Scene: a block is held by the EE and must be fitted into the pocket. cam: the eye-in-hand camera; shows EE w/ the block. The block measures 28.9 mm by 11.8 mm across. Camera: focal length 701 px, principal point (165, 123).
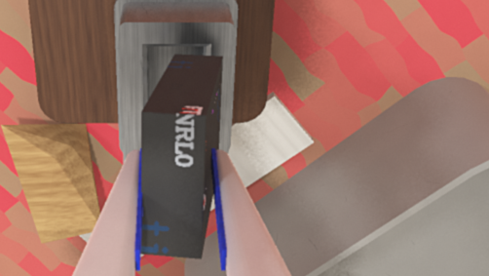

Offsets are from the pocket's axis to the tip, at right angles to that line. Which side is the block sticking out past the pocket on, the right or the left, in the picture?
right
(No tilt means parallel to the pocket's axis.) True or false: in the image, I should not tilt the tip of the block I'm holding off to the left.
False
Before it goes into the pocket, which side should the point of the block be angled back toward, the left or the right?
It should be angled back toward the left.
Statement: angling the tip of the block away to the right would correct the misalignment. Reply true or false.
false
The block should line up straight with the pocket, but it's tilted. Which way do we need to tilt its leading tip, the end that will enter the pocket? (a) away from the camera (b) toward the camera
b
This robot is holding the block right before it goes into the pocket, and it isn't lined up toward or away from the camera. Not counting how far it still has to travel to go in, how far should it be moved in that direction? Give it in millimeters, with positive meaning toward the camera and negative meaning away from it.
-0.9 mm
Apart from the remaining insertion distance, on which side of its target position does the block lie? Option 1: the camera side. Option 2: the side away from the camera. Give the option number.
1
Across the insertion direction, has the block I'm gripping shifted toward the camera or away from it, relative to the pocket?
It has shifted toward the camera.
